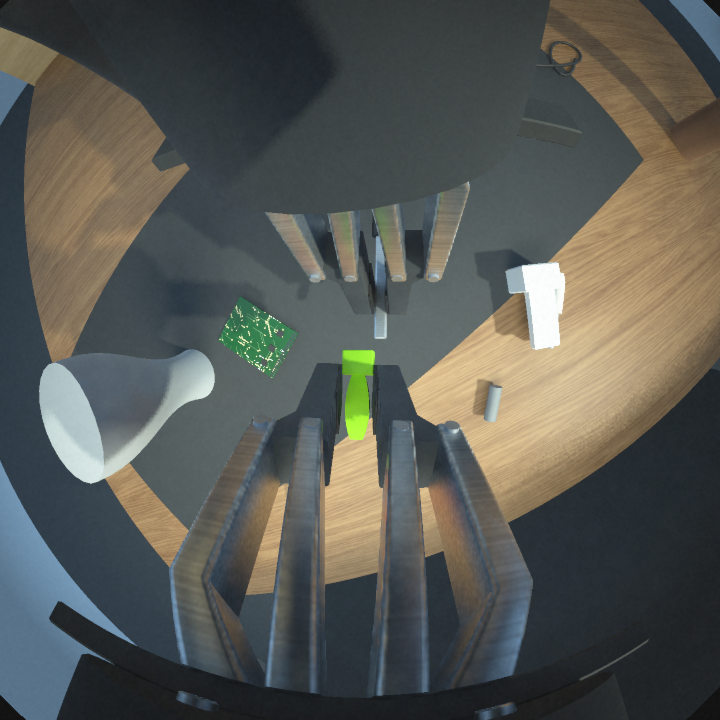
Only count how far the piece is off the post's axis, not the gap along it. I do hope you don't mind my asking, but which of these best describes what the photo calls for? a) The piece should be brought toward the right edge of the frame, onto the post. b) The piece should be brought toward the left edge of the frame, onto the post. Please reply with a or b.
a
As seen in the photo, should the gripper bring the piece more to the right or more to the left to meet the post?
It should bring it more to the right.
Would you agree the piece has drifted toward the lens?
Yes
